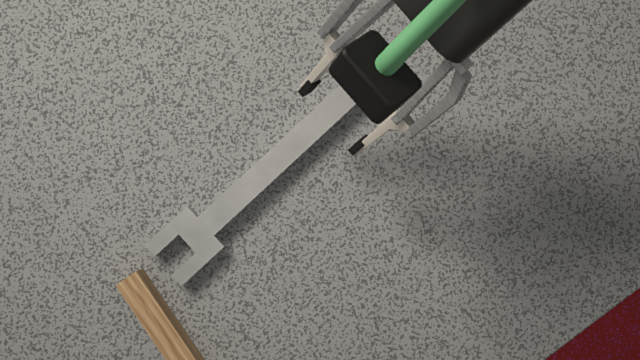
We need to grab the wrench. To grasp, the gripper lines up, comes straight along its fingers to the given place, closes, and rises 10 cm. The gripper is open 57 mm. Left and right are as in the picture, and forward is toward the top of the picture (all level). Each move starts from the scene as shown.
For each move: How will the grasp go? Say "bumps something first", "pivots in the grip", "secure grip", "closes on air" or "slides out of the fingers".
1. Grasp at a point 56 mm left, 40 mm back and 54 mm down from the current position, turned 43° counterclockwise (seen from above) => slides out of the fingers
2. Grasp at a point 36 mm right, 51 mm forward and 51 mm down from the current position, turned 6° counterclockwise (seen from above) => pivots in the grip
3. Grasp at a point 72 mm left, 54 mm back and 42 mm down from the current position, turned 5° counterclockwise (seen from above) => closes on air
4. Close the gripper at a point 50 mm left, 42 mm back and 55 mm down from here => secure grip
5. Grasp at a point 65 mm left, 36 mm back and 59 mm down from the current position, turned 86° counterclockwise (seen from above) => bumps something first
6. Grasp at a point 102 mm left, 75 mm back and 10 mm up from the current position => closes on air
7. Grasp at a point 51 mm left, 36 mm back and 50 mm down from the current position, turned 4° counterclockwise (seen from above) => secure grip
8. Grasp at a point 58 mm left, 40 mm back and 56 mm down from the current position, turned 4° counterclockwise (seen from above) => secure grip
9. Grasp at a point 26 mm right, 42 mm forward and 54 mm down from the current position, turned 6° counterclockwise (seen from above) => pivots in the grip
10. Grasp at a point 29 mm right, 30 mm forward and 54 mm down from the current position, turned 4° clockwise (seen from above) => pivots in the grip
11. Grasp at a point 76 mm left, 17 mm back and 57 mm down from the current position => bumps something first
